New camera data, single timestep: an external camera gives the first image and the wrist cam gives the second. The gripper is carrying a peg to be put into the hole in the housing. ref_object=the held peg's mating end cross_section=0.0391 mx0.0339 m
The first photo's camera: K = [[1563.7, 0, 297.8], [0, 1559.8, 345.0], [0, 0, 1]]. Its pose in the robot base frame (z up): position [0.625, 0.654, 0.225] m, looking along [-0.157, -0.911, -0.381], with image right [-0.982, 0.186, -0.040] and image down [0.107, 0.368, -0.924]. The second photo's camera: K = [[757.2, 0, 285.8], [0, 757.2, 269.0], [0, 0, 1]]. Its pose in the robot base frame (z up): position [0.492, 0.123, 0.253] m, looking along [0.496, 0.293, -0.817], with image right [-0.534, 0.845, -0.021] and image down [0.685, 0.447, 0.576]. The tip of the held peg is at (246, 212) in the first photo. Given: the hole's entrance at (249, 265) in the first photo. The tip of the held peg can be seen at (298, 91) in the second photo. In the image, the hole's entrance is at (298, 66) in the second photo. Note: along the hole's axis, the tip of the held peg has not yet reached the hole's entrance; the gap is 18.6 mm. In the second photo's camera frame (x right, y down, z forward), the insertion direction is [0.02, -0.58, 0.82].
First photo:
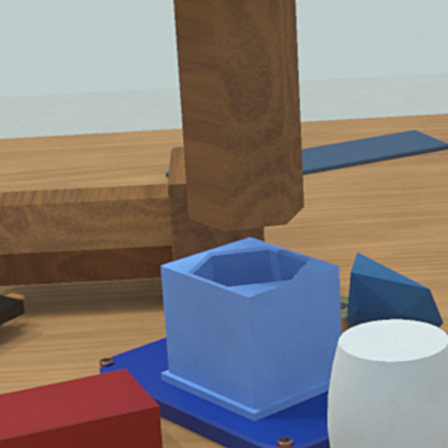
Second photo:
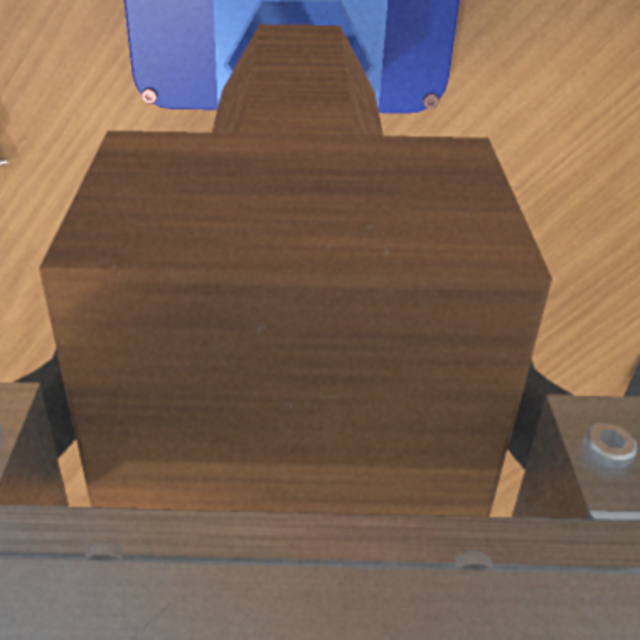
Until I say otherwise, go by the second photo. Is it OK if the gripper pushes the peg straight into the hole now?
Yes. It's lined up and straight, so push it straight in.
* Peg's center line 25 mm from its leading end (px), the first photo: (242, 139)
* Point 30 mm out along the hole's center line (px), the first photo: (244, 180)
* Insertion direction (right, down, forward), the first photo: [0.04, 0.92, 0.38]
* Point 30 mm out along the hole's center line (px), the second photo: (298, 110)
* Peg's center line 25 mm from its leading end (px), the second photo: (297, 133)
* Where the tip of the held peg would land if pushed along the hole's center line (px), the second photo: (299, 65)
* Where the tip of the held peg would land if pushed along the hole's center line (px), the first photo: (249, 265)
